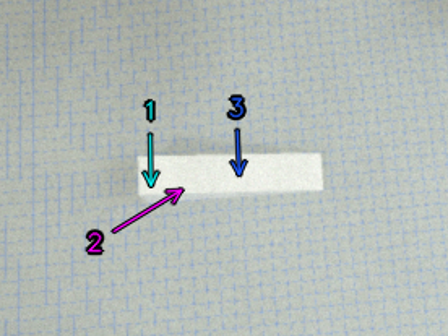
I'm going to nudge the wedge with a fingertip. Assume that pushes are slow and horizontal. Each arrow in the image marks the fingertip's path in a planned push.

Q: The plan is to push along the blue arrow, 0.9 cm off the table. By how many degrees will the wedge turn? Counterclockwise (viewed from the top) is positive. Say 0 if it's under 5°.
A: -19
